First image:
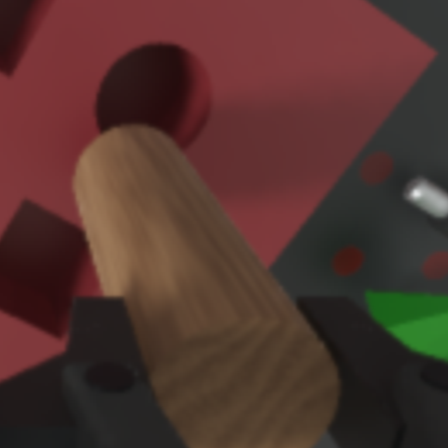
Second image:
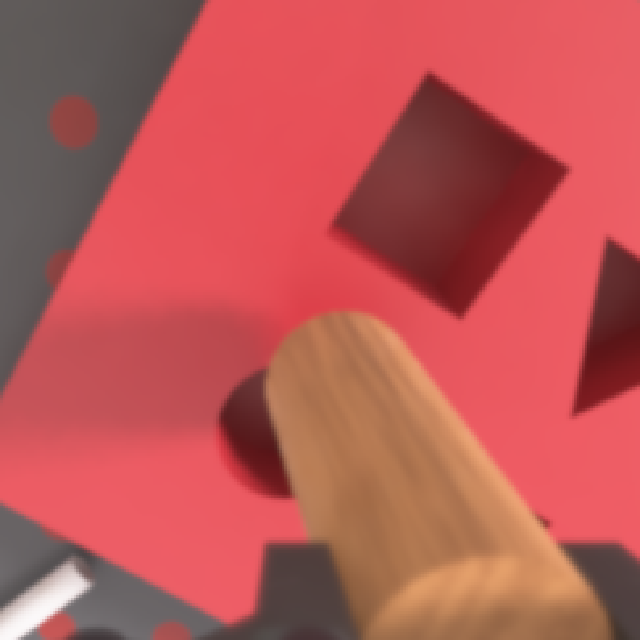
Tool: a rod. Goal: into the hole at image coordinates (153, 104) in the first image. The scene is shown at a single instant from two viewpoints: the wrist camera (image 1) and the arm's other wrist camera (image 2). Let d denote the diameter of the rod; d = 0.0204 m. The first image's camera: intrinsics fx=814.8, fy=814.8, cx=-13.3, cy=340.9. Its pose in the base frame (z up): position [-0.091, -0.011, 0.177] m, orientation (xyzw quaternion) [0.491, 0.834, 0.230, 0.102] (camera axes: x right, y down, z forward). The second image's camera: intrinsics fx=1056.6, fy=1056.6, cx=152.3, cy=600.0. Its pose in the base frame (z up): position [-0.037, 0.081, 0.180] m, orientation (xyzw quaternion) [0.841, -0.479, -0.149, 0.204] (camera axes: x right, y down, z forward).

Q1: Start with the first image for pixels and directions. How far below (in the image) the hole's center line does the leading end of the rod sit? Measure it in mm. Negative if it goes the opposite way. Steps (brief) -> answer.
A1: Leading end at (129, 180), hole at (153, 104)
Gap along the axis ≈ 10.4 mm
Pushed straight in, it lands at (118, 163)
Its miss has a component of 59.2 px down in the image
Scale that way ≈ 5.24 px/mm
Offset = 59.2 / 5.24 = 11.3 mm
Answer: 11.3
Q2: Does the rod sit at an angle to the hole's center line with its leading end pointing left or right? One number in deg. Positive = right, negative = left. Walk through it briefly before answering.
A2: Leading end at (129, 180)
50 mm back along its center line: (188, 301)
If it were straight, that would be at (209, 301)
The difference has a component of 21.0 px left
At about 7.61 px/mm, that's 21.0 / 7.61 = 2.8 mm
Its back end leans asin(2.8 / 50) = 3° that way, so its leading end points right
Answer: 3
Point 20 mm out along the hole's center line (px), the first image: (181, 132)
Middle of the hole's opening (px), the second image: (287, 433)
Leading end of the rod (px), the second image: (338, 384)
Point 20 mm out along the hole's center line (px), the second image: (295, 484)
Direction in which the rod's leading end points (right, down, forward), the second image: [0.00, -0.49, 0.87]
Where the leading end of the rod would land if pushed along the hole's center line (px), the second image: (331, 362)
